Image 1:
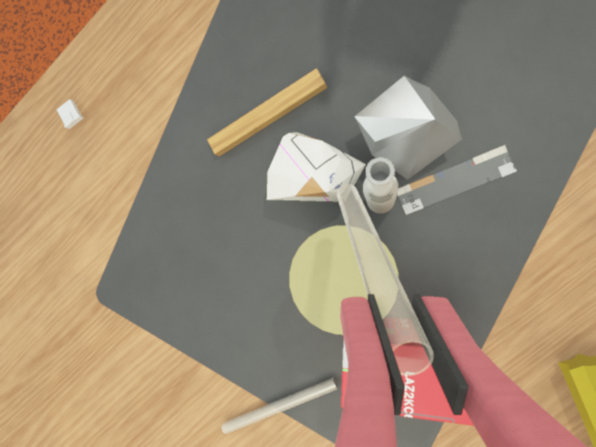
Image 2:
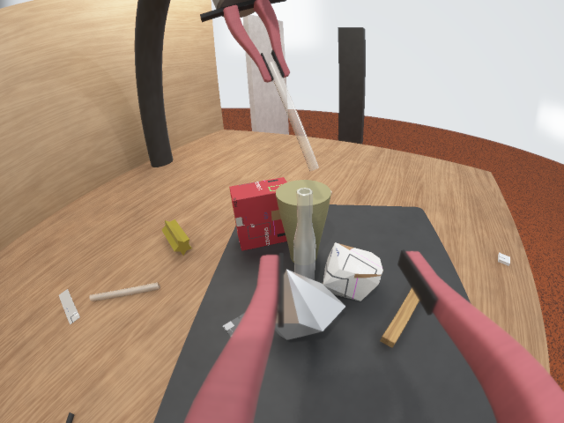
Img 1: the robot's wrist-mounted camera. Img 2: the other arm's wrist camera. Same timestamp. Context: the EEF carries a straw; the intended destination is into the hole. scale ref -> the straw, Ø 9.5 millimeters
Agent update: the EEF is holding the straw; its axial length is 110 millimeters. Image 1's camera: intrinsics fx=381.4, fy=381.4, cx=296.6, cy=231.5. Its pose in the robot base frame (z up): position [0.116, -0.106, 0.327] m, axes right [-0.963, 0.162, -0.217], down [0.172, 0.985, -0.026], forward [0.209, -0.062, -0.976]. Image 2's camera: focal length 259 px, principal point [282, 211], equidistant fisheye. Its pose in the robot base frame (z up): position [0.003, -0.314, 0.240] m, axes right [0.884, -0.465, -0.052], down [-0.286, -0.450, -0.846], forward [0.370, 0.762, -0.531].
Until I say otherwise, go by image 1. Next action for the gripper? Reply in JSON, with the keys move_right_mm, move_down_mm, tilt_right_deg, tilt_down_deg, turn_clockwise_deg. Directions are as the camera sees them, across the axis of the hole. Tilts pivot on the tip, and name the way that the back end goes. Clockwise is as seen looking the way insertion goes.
{"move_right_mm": 15.3, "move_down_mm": -12.4, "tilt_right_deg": -11, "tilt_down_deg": -25, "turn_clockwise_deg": 0}
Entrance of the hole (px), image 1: [380, 171]
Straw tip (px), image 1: [346, 193]
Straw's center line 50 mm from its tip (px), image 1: [364, 237]
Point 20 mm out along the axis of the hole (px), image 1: [379, 163]
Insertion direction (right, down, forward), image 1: [0.22, 0.03, 0.98]
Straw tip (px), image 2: [314, 169]
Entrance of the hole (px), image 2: [304, 191]
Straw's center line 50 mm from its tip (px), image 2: [294, 119]
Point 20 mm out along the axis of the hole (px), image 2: [304, 170]
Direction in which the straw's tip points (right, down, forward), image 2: [0.36, 0.92, 0.17]
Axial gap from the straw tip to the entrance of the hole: 14 mm
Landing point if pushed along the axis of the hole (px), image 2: [314, 182]
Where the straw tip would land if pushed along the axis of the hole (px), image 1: [349, 196]
